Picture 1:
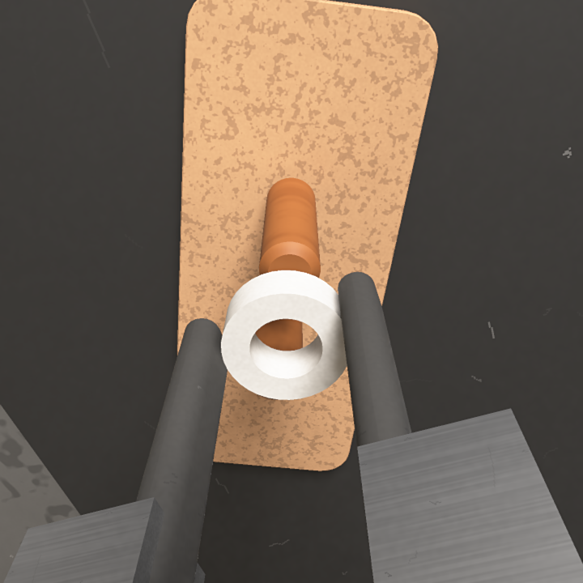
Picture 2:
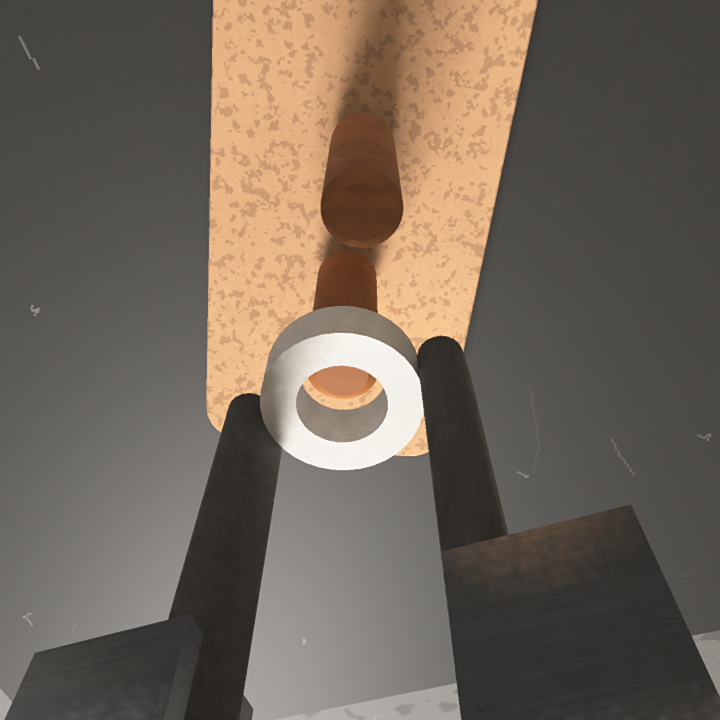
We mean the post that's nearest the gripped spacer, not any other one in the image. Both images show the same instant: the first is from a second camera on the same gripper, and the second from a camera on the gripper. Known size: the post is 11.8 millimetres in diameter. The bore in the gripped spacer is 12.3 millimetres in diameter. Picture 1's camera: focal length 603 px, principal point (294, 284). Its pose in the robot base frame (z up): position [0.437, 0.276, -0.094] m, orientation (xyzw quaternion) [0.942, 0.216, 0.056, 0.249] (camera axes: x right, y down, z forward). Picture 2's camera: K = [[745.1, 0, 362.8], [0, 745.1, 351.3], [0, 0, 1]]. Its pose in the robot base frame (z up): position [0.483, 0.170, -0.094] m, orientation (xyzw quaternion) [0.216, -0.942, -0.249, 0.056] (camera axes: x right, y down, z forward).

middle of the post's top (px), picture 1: (289, 273)
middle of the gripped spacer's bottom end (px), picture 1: (286, 323)
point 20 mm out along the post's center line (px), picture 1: (288, 333)
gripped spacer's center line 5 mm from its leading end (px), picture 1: (286, 339)
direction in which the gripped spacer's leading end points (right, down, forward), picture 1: [0.00, -0.49, 0.87]
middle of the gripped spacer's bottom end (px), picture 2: (343, 373)
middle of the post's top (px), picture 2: (342, 373)
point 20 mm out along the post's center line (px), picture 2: (338, 451)
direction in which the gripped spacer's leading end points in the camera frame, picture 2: [0.00, -0.49, 0.87]
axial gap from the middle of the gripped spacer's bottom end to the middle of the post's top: 8.8 mm
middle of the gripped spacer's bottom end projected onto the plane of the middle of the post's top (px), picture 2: (344, 344)
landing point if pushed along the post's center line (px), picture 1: (287, 298)

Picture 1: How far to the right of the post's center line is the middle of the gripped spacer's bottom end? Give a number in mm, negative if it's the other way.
-0.4

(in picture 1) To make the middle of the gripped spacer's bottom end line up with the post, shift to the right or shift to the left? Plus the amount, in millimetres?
right, 0.4 mm

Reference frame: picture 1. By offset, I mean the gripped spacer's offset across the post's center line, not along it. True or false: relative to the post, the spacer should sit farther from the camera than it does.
False
